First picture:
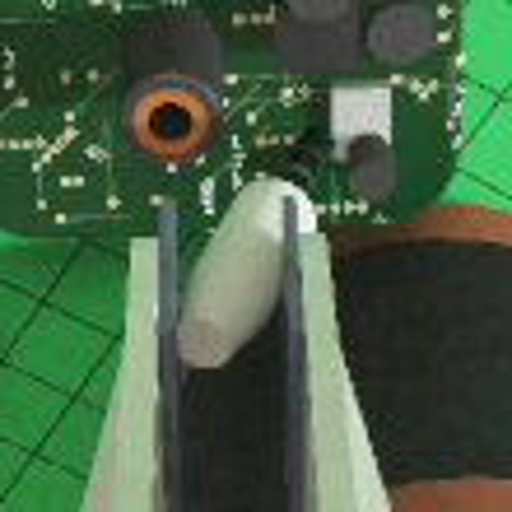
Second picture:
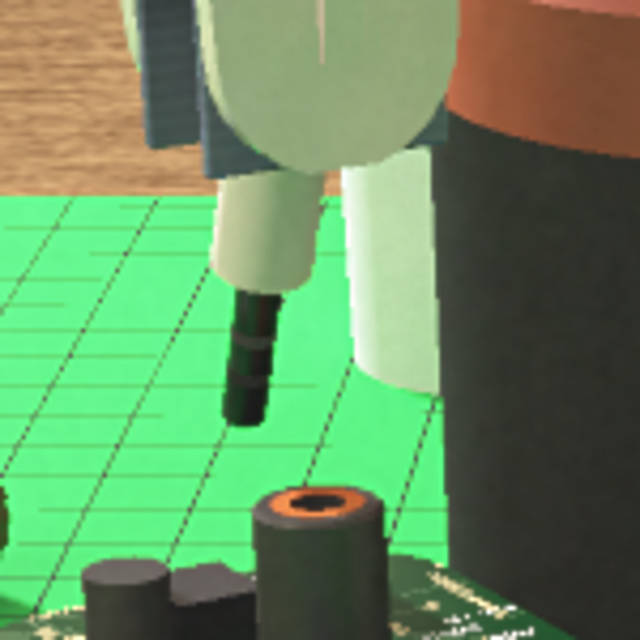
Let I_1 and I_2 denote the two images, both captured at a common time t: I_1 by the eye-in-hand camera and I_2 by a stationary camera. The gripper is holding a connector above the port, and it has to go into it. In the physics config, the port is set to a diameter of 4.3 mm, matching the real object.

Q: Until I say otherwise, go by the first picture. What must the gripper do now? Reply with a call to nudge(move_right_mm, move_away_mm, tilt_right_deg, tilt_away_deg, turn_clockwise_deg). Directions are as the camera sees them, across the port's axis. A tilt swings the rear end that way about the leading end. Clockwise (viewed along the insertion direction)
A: nudge(-14.0, -0.9, 19, -1, 0)
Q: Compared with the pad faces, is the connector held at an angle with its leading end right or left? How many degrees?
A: 18.7° right
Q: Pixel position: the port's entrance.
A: (170, 122)
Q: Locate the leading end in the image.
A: (319, 138)
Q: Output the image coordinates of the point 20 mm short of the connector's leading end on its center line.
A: (255, 251)
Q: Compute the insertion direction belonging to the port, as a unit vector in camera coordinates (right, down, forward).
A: [-0.02, -0.57, 0.82]
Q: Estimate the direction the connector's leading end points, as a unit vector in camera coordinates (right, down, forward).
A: [0.30, -0.57, 0.76]
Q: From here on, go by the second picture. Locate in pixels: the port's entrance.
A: (317, 502)
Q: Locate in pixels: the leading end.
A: (242, 420)
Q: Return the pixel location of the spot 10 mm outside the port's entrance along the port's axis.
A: (310, 374)
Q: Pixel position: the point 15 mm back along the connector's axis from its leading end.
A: (263, 254)
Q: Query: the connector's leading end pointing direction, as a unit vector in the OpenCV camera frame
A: [-0.18, 0.78, 0.60]
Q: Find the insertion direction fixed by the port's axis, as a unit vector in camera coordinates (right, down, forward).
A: [0.01, 0.93, 0.38]
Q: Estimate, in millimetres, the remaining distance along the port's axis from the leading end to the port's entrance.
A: 2.6 mm
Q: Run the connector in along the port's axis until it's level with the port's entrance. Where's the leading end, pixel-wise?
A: (244, 452)
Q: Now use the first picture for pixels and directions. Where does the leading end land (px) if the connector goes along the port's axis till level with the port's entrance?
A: (318, 125)
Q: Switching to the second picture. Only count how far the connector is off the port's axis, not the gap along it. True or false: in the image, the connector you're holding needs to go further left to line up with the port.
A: False
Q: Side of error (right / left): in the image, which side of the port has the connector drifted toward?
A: Left
